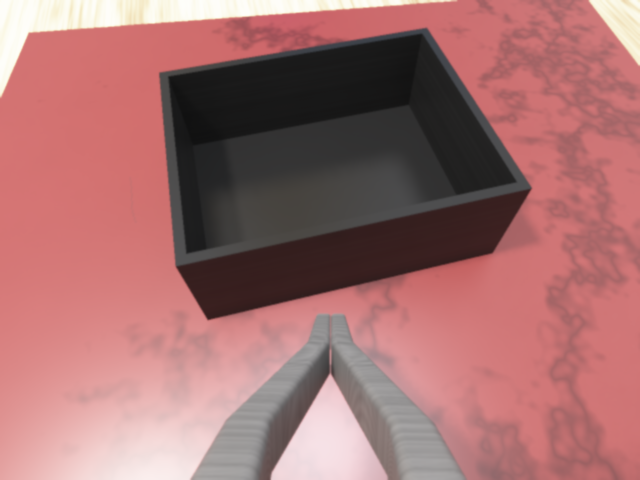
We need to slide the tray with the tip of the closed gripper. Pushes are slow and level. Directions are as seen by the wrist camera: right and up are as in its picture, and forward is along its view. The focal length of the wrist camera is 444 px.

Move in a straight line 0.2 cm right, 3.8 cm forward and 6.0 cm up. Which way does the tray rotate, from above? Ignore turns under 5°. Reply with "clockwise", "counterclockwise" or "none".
none
